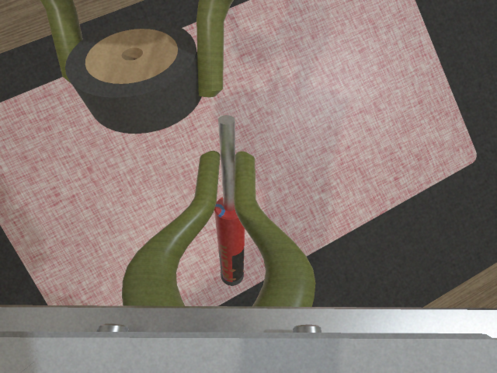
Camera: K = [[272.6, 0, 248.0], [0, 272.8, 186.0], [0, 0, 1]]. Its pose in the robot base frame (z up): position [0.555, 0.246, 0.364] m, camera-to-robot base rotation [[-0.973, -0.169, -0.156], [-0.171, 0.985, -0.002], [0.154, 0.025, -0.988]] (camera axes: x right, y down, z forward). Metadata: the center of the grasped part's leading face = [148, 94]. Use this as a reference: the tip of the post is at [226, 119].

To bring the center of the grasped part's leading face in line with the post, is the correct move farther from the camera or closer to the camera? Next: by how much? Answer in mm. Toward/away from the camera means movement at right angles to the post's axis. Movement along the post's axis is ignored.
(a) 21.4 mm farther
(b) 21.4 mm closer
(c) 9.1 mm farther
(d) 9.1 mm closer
d
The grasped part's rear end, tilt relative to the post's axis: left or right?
left
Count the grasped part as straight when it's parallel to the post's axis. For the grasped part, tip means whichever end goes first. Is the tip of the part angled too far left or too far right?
Too far right
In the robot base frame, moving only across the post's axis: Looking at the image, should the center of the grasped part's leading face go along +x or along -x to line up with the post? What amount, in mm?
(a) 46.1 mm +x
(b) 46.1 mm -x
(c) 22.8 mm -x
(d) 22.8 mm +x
c
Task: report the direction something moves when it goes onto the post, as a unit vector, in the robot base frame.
[-0.20, 0.68, -0.70]
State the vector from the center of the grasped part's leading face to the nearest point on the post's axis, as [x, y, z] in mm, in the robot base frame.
[-22.8, -0.8, 5.9]
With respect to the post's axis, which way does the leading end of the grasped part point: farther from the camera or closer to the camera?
farther
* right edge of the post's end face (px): [234, 118]
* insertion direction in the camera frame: [-0.03, 0.69, 0.72]
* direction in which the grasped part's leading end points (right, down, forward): [0.01, 0.52, 0.85]
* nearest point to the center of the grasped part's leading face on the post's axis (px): [225, 102]
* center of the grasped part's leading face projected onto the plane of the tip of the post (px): [152, 111]
